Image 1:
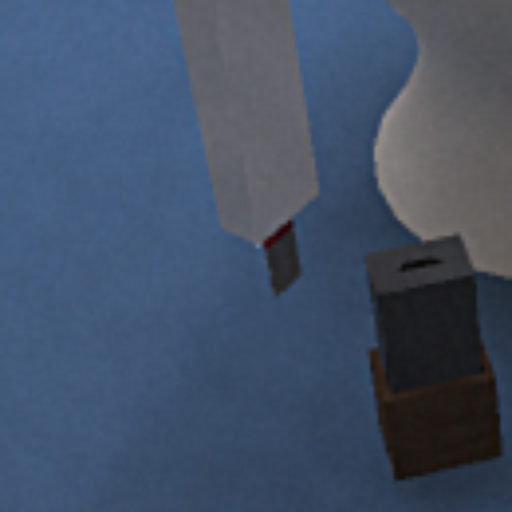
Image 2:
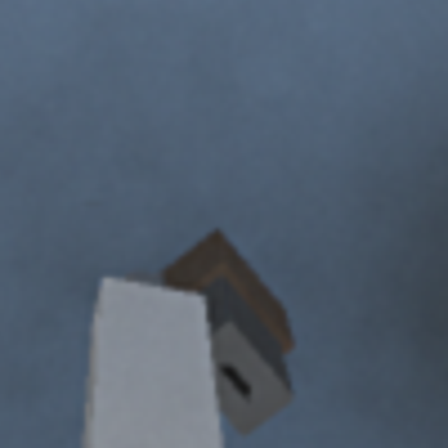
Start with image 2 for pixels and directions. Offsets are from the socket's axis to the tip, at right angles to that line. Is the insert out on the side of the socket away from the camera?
No
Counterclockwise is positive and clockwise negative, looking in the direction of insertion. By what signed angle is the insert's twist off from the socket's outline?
+40°
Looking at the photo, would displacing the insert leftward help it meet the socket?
No
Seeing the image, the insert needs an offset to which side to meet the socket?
The right
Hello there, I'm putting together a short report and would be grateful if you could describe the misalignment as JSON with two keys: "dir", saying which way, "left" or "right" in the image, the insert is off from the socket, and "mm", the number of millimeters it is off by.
{"dir": "left", "mm": 8.5}
